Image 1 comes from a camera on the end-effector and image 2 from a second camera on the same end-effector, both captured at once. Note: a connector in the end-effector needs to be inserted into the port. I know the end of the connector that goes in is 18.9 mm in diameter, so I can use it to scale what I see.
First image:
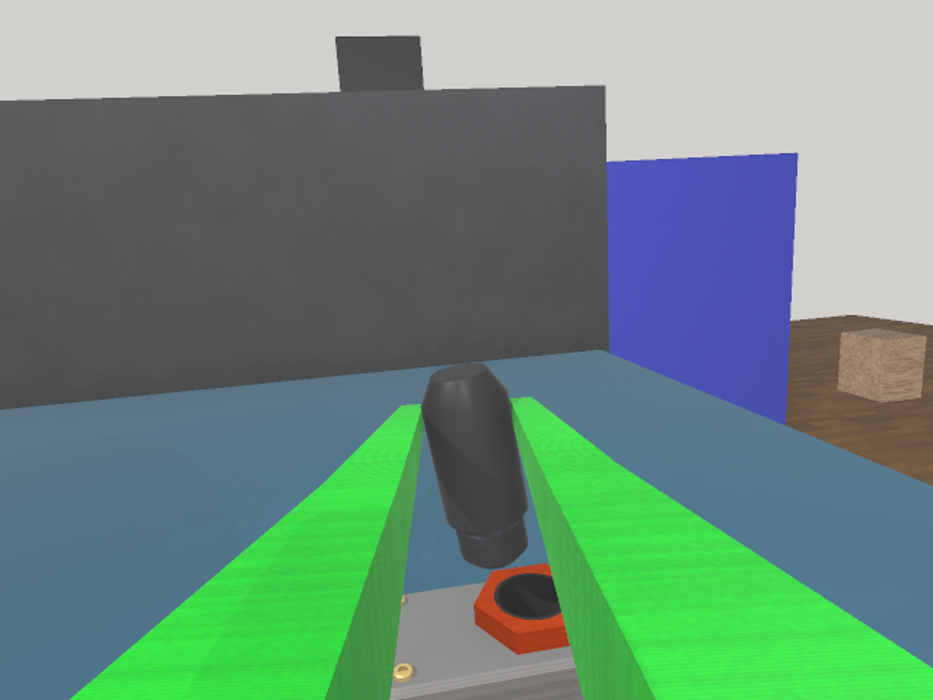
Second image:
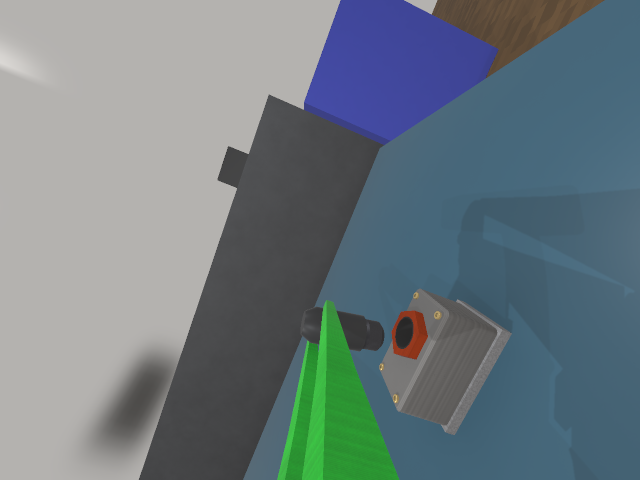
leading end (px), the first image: (496, 554)
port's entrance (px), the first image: (531, 595)
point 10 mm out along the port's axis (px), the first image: (530, 562)
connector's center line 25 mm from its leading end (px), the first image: (479, 472)
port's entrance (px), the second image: (404, 332)
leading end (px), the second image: (380, 336)
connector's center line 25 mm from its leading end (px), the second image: (344, 330)
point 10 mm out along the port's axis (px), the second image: (390, 327)
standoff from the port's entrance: 13.0 mm
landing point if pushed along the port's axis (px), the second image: (397, 342)
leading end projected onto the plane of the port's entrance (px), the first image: (498, 596)
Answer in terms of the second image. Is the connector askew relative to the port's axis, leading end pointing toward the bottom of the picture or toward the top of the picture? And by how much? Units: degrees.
8° up
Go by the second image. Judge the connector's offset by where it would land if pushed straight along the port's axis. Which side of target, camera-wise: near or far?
Far.
